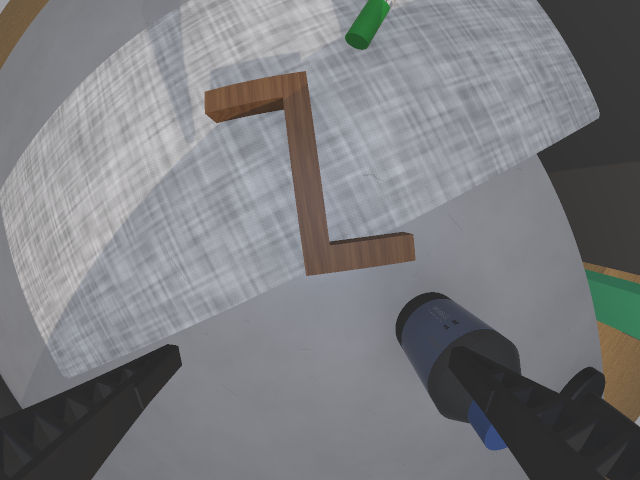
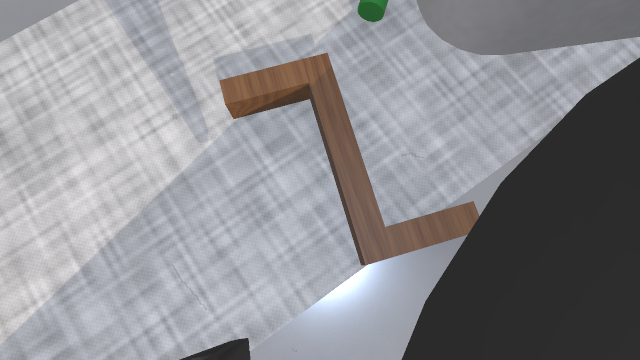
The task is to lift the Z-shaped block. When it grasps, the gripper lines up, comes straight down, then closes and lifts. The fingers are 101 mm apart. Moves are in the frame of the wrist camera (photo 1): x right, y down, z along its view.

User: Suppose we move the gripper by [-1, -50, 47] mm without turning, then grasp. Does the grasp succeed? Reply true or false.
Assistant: false
